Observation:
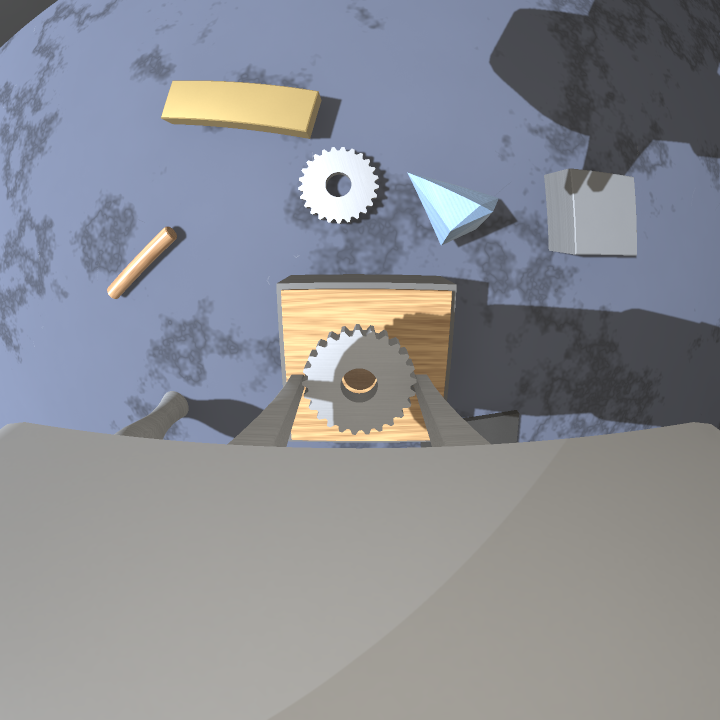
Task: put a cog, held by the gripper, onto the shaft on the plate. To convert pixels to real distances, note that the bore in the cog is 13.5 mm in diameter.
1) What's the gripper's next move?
It's lined up and straight, so slide it straight on.
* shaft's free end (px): [359, 374]
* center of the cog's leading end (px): [359, 377]
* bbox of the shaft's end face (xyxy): [343, 359, 376, 389]
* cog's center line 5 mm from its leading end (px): [359, 382]
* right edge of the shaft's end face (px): [376, 374]
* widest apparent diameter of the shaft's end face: 33 px
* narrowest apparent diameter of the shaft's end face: 30 px
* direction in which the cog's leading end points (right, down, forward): [0.01, -0.34, 0.94]
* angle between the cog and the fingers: 1°
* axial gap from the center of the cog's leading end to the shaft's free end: 2.8 mm
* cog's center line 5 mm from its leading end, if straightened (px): [359, 382]
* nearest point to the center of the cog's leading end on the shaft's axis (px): [359, 377]
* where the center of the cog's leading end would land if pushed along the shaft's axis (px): [359, 374]
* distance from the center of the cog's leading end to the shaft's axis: 0.3 mm
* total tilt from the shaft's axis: 0°
